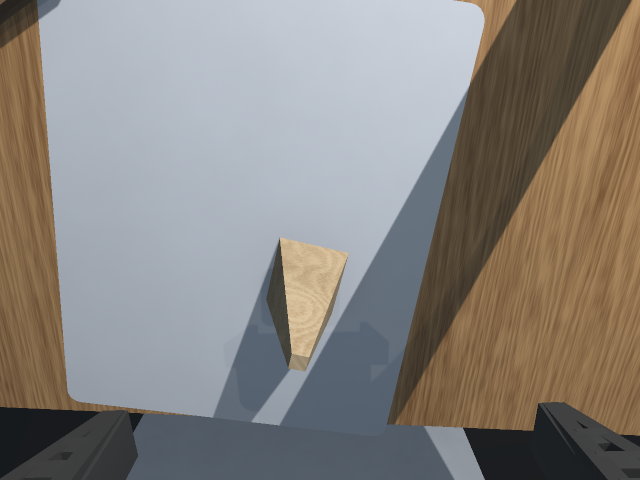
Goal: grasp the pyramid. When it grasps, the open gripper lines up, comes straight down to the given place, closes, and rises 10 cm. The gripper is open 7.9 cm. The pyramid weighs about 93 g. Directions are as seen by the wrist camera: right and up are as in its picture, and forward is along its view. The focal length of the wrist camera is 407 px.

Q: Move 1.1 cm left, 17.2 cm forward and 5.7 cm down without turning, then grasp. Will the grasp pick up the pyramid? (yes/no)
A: no

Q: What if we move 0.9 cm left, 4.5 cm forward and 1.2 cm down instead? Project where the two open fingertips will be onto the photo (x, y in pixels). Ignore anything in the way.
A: (170, 402) and (427, 398)

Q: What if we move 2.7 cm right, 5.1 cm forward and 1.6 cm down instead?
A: (287, 408) and (532, 404)
